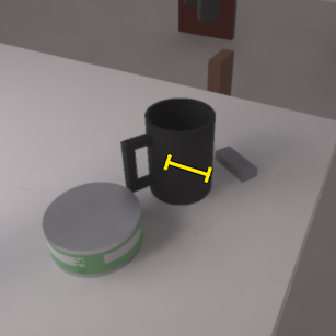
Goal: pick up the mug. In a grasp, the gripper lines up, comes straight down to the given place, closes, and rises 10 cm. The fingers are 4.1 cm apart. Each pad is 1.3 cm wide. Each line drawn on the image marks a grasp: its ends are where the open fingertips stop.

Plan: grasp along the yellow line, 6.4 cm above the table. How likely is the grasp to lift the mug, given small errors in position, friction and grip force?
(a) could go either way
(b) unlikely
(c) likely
b
